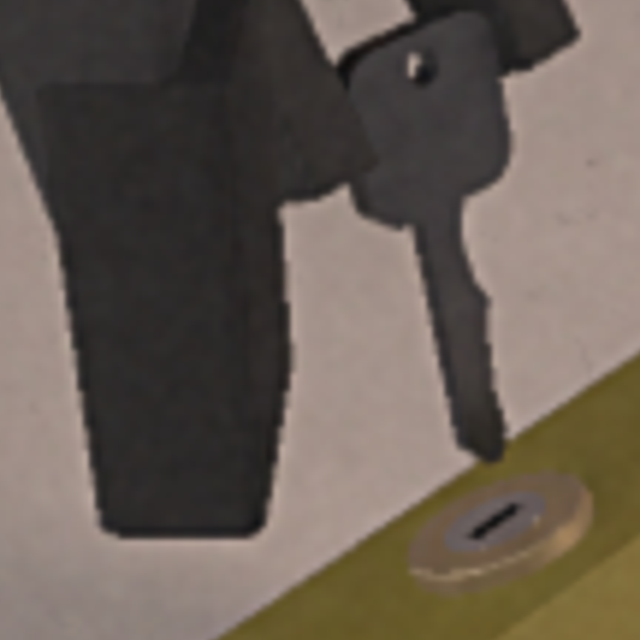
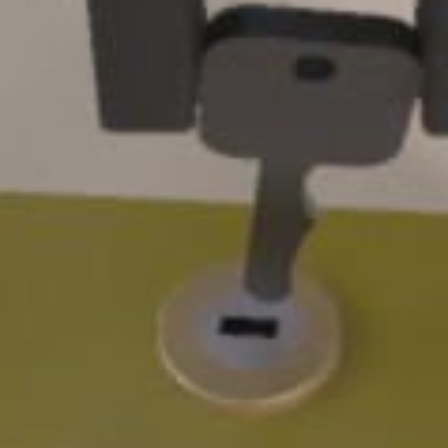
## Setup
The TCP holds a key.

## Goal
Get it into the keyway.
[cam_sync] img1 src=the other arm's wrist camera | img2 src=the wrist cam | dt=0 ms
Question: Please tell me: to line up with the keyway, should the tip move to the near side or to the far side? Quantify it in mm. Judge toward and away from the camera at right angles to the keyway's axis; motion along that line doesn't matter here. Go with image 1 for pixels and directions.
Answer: Near side, 1.3 mm
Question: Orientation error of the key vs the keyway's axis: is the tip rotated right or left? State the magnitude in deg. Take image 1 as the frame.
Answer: Left, 11°
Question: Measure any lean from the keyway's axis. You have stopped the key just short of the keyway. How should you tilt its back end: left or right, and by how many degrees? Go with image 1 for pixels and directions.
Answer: Left, 11°
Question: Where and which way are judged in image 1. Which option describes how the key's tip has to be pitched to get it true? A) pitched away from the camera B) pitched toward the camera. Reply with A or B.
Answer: B
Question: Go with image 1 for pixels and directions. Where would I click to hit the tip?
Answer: [490, 459]
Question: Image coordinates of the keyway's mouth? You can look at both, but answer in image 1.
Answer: [495, 521]
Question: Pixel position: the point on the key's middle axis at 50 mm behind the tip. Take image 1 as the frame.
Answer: [407, 40]
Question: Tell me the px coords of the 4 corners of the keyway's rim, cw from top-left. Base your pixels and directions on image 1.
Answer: [464, 535], [511, 503], [525, 507], [478, 540]
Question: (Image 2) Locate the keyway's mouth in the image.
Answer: [248, 327]
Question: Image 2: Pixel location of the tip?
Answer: [269, 292]
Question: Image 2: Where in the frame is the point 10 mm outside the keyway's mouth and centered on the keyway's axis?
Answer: [246, 275]
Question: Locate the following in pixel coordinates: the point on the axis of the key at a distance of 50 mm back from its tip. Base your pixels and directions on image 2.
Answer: [317, 34]
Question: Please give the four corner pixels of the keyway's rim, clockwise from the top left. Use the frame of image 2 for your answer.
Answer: [220, 315], [279, 318], [277, 338], [218, 335]
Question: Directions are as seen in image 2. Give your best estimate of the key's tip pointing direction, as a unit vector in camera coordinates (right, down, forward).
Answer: [-0.08, 0.51, 0.85]
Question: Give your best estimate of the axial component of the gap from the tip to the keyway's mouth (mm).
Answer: 6.8 mm
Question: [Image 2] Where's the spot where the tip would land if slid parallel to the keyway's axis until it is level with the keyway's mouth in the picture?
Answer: [270, 327]
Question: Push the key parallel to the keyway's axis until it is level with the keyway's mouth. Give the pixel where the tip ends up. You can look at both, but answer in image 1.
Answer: [511, 509]
